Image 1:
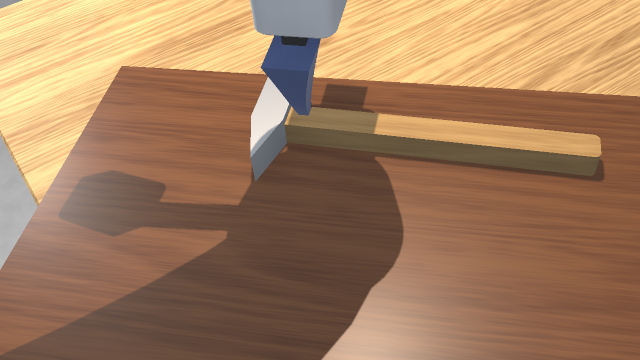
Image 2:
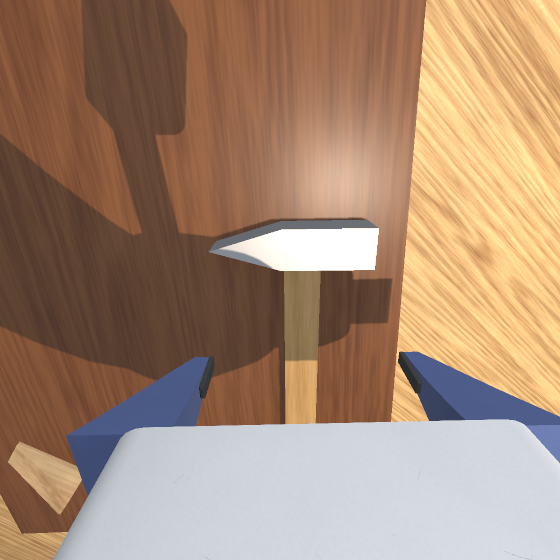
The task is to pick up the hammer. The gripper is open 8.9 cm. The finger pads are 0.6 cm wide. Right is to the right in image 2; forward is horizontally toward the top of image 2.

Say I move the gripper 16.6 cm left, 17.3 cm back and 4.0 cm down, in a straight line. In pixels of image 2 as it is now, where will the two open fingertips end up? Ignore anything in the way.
(31, 513) and (142, 511)

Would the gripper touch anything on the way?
No.

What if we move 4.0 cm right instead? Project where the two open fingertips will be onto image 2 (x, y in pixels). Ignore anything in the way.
(297, 361) and (481, 356)

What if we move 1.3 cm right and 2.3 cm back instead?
(242, 399) and (416, 395)

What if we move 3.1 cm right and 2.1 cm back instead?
(278, 396) and (453, 392)

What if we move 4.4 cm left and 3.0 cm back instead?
(134, 409) and (305, 405)

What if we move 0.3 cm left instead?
(208, 361) and (392, 356)

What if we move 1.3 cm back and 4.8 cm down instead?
(230, 333) and (369, 330)

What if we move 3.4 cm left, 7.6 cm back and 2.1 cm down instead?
(176, 441) and (317, 438)
